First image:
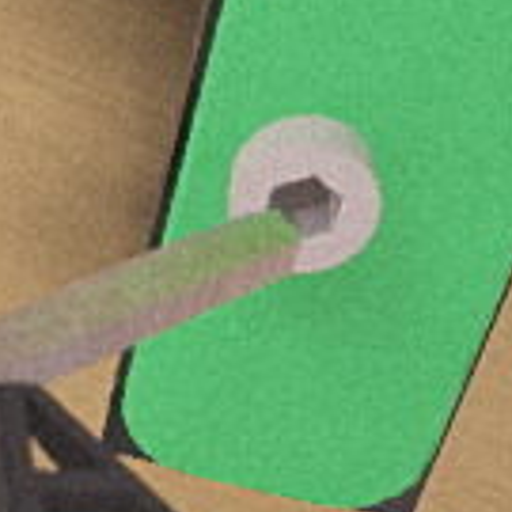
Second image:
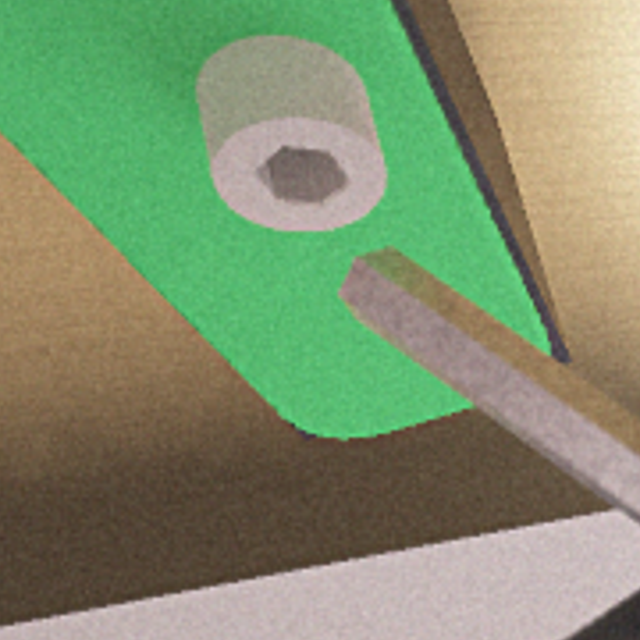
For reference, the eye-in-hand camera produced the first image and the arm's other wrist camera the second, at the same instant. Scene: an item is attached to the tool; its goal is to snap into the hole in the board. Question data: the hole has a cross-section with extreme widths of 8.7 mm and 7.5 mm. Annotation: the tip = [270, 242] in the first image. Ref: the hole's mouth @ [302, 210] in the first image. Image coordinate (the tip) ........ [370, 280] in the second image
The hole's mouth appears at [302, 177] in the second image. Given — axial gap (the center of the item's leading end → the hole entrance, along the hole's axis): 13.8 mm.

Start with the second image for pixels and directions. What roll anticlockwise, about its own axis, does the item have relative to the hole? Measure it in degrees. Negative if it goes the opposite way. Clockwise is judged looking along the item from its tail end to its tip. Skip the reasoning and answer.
0.0
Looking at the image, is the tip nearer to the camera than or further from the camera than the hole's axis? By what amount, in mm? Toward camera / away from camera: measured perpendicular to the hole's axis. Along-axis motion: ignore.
0.0 mm
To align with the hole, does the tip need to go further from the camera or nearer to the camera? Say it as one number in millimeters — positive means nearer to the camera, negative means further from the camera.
0.0
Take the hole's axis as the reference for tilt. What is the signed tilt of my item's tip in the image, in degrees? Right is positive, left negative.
-31.4°
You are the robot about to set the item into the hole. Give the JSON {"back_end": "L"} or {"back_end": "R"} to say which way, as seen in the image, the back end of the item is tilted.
{"back_end": "R"}
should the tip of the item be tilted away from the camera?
no
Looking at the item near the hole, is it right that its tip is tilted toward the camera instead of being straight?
No
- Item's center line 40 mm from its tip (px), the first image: [18, 349]
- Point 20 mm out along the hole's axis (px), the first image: [306, 281]
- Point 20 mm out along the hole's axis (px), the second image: [338, 336]
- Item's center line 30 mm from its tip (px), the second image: [592, 438]
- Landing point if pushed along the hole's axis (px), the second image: [344, 174]
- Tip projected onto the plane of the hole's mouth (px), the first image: [270, 196]
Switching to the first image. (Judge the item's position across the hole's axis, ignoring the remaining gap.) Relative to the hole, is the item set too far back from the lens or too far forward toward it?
Too far forward toward the lens, 2.1 mm.
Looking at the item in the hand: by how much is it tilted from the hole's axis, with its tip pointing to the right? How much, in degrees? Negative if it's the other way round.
32.2
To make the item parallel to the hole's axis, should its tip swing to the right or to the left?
Left
